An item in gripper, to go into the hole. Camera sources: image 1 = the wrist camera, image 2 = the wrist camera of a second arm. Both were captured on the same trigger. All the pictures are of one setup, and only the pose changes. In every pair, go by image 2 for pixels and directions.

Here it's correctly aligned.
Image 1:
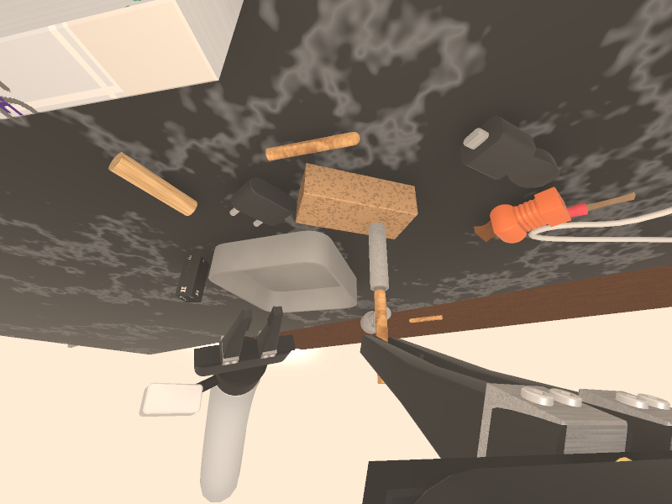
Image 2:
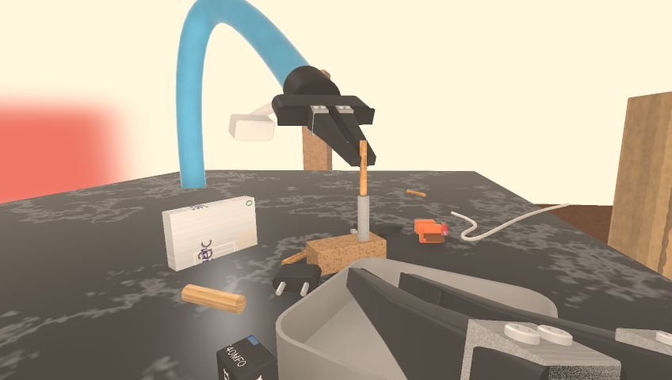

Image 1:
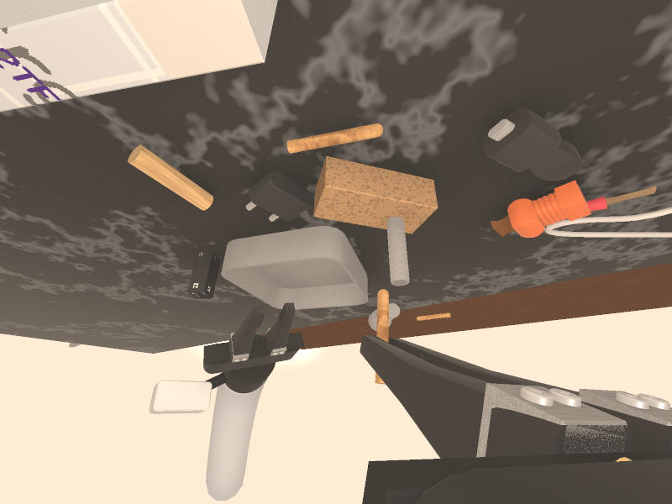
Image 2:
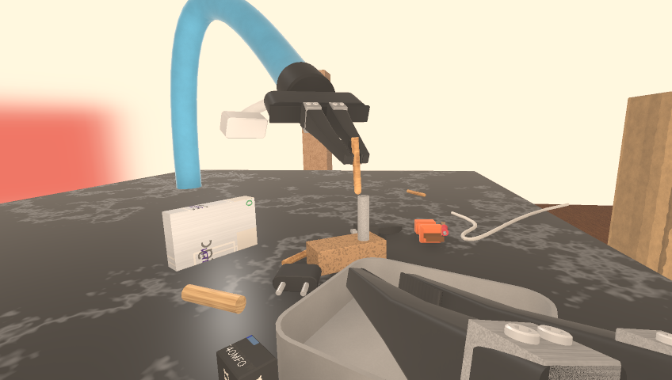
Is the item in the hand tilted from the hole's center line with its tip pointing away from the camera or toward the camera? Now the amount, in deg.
away, 2.6 degrees

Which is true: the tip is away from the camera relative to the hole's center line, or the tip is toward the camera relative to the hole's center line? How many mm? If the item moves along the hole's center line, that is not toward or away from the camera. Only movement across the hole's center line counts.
toward, 8.6 mm

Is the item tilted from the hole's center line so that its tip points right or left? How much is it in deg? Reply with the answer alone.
right, 2.9 degrees

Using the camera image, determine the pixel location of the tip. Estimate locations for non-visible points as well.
[358, 194]

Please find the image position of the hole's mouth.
[363, 195]

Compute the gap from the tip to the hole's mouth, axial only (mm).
3.4 mm

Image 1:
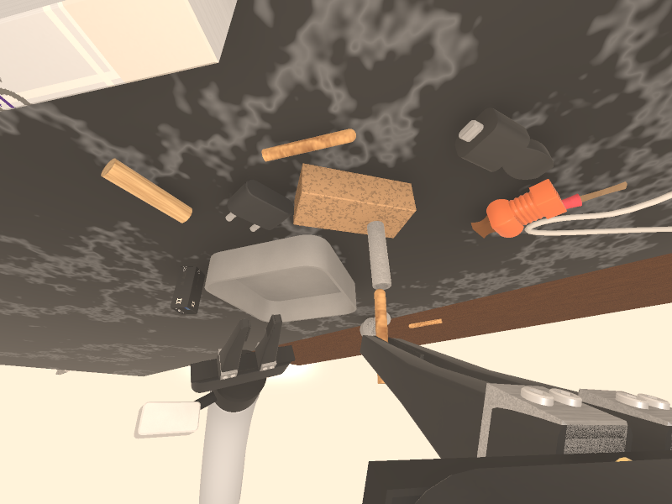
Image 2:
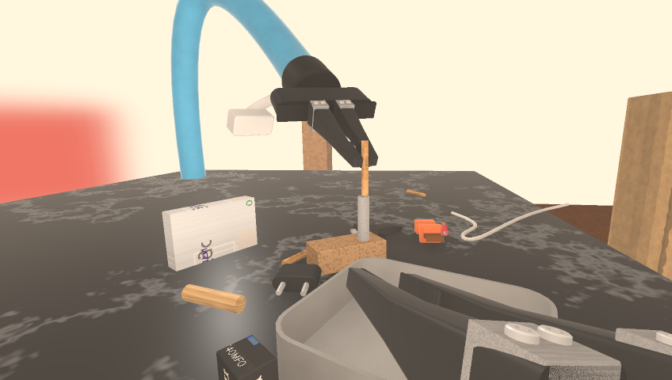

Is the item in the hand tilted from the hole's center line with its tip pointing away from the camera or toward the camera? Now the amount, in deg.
away, 3.7 degrees

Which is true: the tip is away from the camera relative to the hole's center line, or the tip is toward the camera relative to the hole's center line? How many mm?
toward, 3.0 mm

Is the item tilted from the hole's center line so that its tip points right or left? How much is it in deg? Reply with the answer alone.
right, 0.1 degrees

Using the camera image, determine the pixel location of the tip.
[365, 196]

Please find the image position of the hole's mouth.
[363, 195]

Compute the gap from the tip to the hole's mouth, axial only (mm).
0.2 mm
